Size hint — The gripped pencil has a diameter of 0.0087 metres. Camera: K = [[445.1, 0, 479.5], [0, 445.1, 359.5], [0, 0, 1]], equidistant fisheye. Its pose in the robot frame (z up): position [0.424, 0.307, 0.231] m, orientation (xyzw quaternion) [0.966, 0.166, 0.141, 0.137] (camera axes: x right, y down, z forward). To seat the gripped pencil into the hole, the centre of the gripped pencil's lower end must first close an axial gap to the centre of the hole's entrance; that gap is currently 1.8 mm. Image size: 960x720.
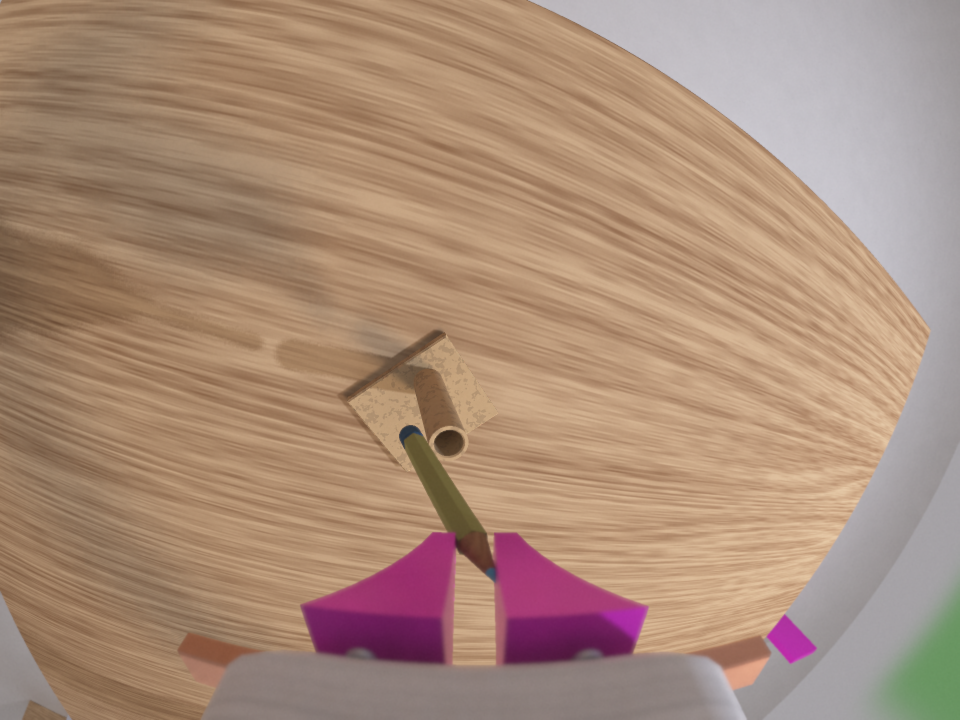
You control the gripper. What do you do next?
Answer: Tilt the gripped pencil's rear end 8° left and 3° away from the camera, pivoting on its leading end. Move the gripped pencil 14.1 mm right and 9.6 mm away from the camera. Then guide it straight in.
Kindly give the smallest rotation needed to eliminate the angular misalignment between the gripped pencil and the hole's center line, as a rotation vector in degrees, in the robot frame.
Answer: [7, -6, 0]
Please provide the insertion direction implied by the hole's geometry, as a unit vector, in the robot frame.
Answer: [0.00, 0.00, -1.00]
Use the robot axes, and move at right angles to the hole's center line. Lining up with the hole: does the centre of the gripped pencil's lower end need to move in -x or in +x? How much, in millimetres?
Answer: 17.0 mm +x
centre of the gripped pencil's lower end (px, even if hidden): [409, 434]
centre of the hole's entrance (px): [448, 443]
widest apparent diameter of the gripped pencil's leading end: 17 px
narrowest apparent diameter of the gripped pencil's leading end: 15 px
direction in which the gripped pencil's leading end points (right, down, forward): [-0.36, -0.23, 0.91]
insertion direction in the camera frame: [-0.23, -0.31, 0.92]
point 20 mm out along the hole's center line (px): [458, 470]
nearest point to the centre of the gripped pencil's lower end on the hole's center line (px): [449, 446]
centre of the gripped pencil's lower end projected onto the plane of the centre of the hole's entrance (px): [409, 432]
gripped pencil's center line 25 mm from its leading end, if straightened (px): [415, 468]
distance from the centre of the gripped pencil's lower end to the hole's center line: 17.0 mm
